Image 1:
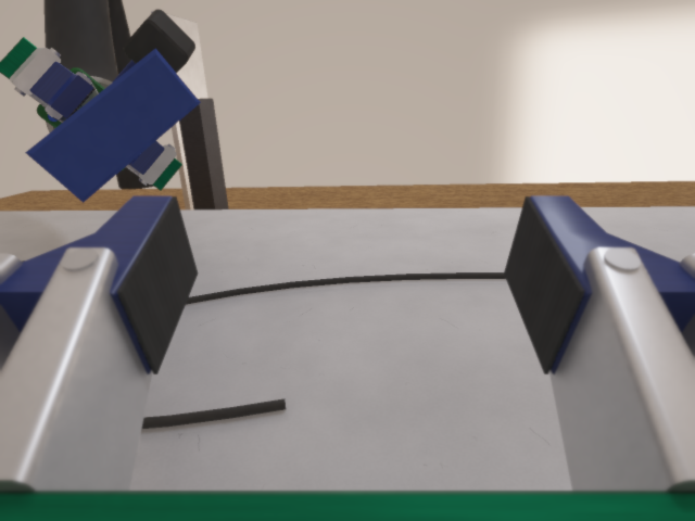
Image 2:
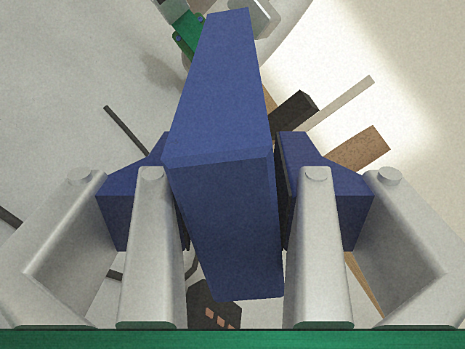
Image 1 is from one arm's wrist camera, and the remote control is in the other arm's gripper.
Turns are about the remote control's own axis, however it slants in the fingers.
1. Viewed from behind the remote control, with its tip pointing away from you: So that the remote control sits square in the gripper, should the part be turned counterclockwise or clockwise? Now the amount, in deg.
9° clockwise
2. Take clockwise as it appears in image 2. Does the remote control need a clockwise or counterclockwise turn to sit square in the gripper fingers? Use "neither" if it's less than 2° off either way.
clockwise
